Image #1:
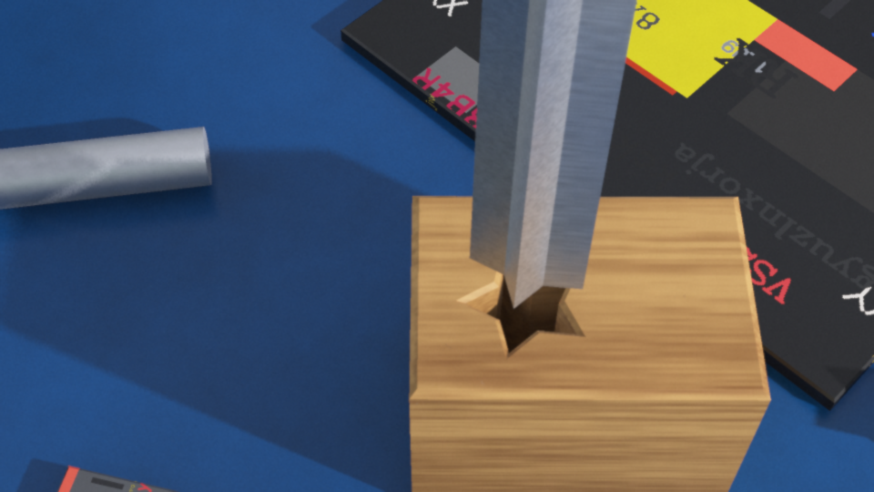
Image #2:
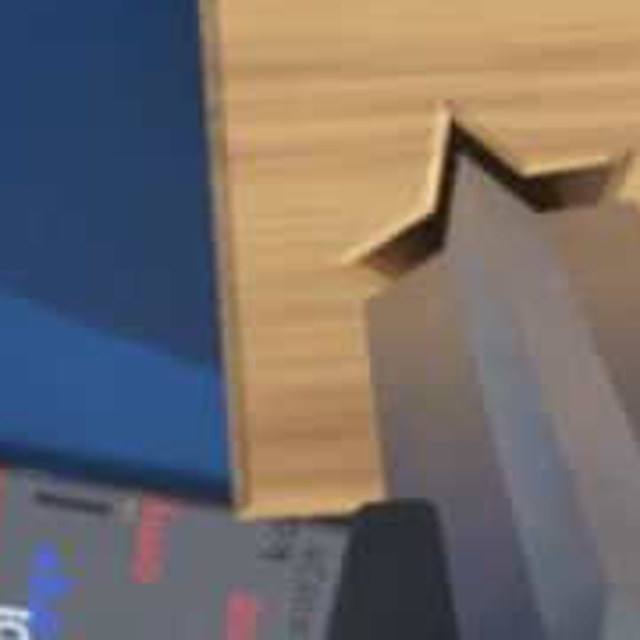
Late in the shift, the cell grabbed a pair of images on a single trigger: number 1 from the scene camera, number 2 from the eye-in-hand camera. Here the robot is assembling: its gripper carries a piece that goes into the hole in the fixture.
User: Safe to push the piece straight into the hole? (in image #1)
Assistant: Yes. It's lined up and straight, so guide it straight in.
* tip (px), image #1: (530, 258)
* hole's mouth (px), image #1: (526, 300)
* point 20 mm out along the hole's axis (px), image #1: (532, 243)
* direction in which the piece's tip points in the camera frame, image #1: [-0.01, 0.56, 0.83]
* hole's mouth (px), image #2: (502, 255)
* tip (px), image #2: (514, 294)
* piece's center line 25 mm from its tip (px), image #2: (540, 369)
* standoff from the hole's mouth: 0.0150 m
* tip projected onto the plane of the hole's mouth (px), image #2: (501, 256)
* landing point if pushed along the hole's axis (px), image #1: (526, 301)
